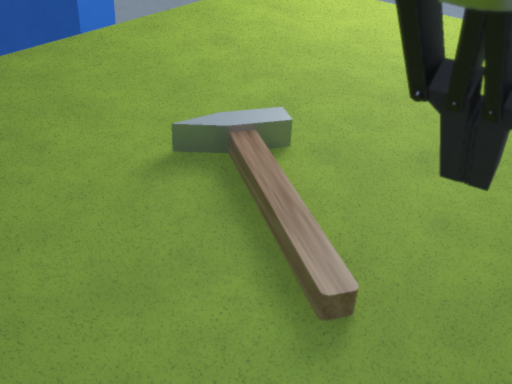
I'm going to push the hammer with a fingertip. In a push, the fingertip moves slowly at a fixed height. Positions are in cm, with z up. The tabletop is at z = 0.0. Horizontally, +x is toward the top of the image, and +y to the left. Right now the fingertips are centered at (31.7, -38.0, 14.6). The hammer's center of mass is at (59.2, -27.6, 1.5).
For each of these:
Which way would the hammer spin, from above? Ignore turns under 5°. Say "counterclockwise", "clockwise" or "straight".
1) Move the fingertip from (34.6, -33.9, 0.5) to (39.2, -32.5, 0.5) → straight
